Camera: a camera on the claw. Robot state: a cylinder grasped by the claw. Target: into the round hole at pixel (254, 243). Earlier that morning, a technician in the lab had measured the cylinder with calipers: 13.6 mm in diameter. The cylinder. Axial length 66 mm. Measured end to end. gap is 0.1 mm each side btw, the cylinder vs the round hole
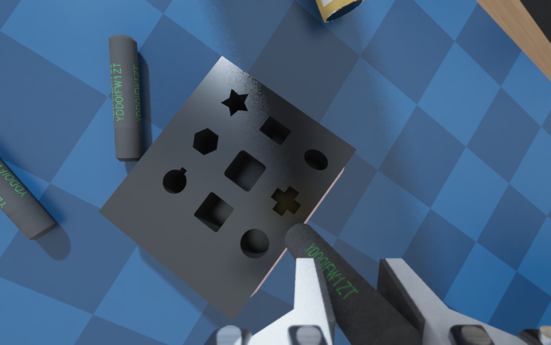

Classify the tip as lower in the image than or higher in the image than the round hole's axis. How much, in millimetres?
4.5 mm higher
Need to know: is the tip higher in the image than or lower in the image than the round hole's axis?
Higher
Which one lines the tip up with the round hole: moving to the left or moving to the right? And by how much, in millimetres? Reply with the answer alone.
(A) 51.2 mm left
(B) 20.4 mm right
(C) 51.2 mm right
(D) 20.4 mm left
D
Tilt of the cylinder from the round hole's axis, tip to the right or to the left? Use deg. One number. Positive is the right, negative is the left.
-16.7
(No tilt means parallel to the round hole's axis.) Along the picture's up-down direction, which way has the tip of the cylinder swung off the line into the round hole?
Upward
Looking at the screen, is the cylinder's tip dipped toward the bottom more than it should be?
No
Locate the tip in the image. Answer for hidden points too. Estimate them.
(298, 236)
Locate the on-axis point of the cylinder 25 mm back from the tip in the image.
(322, 265)
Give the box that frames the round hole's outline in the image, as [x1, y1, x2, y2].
[240, 228, 269, 258]
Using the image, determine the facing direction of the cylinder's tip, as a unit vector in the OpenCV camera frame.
[-0.25, -0.18, 0.95]
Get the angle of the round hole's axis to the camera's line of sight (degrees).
9.2
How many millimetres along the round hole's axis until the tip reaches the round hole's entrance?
Hard to tell from nearly end-on: probably 9 to 24 mm. A side view would help.
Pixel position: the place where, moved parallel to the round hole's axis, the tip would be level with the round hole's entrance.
(297, 234)
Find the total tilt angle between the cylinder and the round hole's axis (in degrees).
24.4
